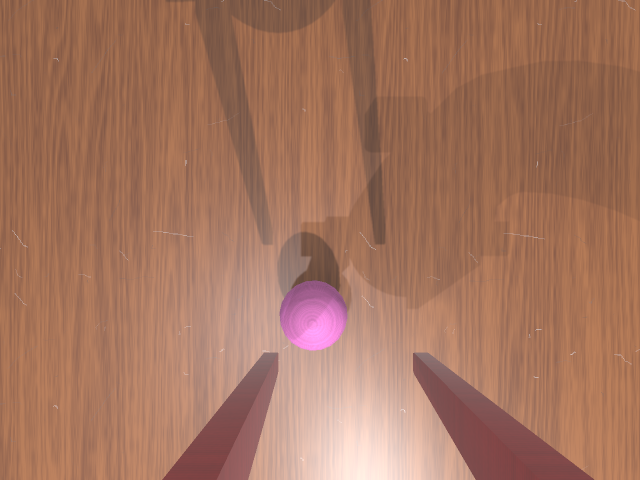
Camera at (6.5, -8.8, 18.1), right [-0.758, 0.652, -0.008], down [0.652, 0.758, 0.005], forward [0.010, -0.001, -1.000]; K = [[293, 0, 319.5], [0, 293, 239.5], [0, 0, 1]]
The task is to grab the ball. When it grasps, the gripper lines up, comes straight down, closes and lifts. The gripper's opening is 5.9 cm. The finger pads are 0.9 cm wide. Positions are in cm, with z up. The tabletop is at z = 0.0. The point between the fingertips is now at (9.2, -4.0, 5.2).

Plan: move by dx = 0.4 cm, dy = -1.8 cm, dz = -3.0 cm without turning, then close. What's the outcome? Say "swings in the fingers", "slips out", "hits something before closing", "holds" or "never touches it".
holds

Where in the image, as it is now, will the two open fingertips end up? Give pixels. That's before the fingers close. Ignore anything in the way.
(259, 319) and (368, 318)

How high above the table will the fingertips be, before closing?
2.2 cm

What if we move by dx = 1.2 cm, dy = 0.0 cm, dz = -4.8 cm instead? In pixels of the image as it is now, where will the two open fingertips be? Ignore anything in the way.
(275, 340) and (373, 340)

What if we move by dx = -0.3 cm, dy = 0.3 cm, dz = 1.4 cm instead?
(283, 378) and (434, 378)

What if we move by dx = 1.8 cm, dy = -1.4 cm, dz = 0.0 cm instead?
(227, 363) and (361, 363)

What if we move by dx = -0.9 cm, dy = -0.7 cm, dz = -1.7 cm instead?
(288, 324) and (406, 324)

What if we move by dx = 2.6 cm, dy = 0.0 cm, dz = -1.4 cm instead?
(241, 384) and (362, 384)

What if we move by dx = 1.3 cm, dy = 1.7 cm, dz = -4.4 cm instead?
(291, 366) and (392, 366)

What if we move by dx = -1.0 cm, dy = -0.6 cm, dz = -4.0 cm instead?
(295, 313) and (398, 313)

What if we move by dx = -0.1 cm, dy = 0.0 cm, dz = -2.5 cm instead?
(286, 340) and (398, 340)
